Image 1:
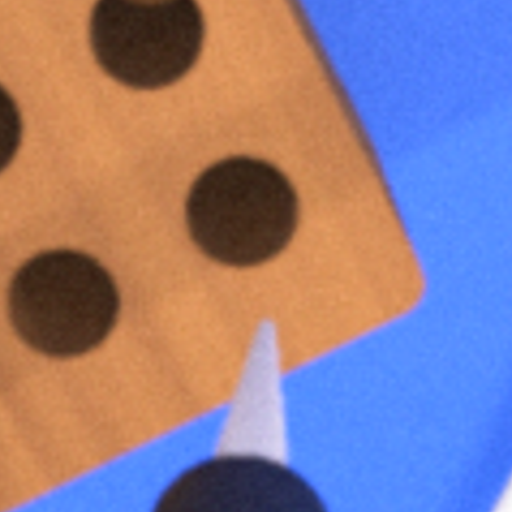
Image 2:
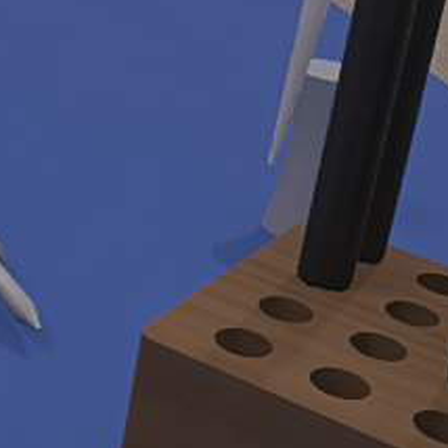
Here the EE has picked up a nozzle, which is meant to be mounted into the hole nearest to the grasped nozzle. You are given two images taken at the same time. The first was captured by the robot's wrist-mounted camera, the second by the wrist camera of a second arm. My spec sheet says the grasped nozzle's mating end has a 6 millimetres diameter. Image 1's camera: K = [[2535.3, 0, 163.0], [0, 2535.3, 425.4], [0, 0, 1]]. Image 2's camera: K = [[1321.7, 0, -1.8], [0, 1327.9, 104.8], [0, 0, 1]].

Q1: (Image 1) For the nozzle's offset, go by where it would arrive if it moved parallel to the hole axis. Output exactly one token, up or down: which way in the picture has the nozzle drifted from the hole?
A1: down

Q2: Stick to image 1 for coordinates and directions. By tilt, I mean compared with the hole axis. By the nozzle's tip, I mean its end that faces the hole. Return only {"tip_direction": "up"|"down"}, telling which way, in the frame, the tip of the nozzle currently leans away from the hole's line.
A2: {"tip_direction": "down"}

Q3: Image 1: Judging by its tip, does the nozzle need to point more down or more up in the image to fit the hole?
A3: up

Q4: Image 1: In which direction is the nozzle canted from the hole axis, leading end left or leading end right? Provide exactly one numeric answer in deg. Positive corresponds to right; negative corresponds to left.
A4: 4

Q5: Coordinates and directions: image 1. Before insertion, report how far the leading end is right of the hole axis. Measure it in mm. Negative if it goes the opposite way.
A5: 0.9
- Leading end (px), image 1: [266, 328]
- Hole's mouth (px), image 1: [242, 212]
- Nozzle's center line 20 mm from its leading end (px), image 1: [257, 401]
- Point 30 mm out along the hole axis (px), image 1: [253, 304]
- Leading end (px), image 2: [271, 163]
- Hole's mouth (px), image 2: [243, 342]
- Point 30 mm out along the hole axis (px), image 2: [276, 180]
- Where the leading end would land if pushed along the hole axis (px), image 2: [235, 339]
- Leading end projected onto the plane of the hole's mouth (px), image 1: [251, 224]

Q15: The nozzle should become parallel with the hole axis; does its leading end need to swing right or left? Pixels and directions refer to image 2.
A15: Right

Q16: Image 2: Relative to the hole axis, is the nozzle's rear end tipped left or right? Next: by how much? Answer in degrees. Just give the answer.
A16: 4 degrees right

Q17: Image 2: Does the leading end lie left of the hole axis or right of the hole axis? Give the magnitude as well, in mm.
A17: 1.4 mm left

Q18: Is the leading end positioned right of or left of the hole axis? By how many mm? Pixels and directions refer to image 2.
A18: 1.4 mm left
